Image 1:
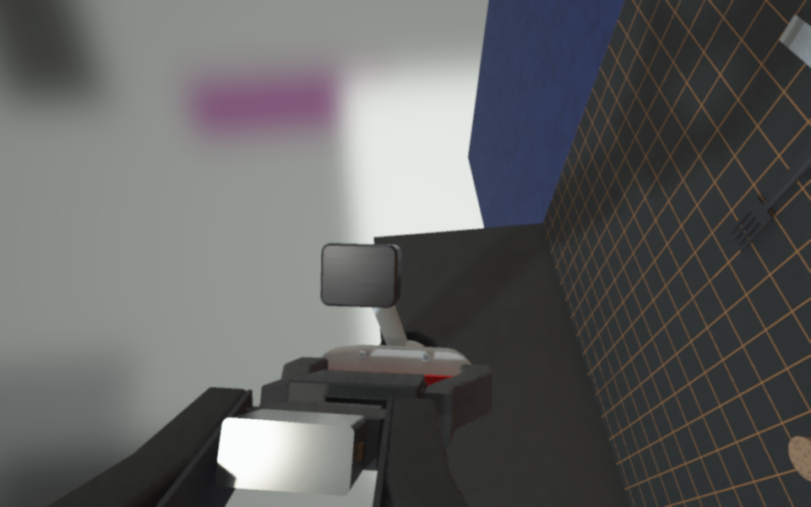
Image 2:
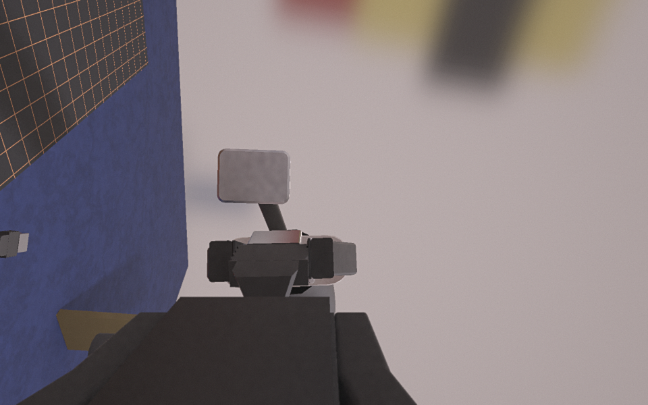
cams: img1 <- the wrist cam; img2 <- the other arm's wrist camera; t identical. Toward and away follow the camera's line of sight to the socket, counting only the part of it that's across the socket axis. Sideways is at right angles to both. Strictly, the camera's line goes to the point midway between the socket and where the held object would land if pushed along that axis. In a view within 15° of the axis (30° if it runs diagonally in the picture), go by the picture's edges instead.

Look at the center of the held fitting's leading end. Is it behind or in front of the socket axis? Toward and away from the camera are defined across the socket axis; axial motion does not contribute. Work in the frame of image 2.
In front

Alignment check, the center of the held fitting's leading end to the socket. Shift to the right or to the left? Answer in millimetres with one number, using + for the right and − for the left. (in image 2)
-1

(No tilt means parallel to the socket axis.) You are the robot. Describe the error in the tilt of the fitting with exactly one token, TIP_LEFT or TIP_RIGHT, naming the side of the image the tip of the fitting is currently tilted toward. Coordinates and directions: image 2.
TIP_RIGHT

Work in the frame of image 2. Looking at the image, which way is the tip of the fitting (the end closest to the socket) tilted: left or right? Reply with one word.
right

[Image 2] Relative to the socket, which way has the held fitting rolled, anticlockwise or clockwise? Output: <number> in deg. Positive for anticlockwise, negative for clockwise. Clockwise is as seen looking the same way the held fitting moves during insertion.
-1

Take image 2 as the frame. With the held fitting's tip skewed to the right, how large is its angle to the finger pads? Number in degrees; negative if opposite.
-2

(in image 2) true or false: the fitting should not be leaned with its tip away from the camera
true

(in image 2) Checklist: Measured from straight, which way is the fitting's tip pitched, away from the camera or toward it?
The tip is pitched 2° away from the camera.

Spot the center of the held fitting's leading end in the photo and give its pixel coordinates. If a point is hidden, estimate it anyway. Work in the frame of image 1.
(338, 422)

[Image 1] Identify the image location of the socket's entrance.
(362, 416)

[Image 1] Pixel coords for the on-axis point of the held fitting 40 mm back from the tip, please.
(291, 451)

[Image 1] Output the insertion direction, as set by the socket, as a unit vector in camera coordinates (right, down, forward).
[0.08, 0.17, 0.98]

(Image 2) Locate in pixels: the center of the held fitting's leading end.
(264, 287)

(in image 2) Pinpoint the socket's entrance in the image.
(244, 328)

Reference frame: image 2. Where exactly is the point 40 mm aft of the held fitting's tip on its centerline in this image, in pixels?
(276, 244)

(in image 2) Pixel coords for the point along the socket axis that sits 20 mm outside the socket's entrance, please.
(257, 296)

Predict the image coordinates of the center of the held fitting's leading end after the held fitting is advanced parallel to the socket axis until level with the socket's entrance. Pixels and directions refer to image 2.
(251, 321)

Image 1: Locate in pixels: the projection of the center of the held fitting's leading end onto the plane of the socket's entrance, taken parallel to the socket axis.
(355, 409)

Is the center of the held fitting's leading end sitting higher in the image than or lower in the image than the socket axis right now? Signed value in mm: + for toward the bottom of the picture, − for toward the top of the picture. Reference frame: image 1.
-2
